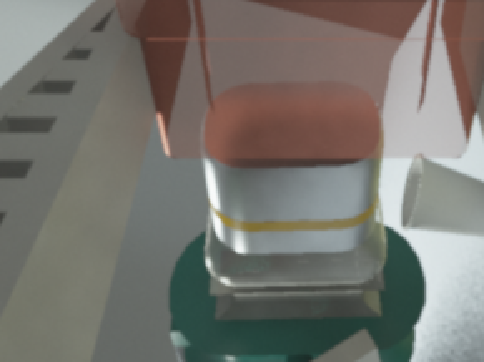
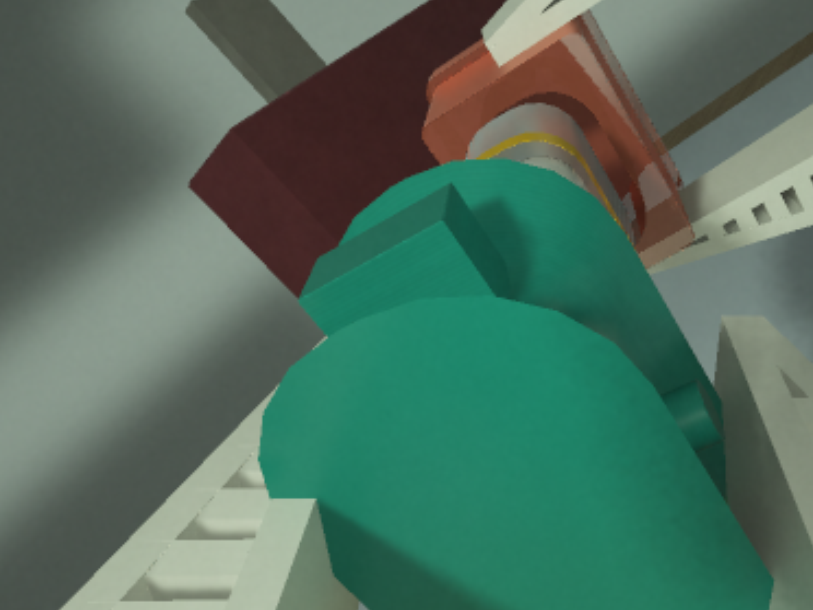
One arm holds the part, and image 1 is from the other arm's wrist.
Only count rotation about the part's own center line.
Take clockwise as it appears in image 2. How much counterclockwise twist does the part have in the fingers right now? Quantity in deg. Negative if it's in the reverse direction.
29

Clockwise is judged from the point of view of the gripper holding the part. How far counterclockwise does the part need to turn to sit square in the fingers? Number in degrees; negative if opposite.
-29

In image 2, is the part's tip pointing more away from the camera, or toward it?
Away
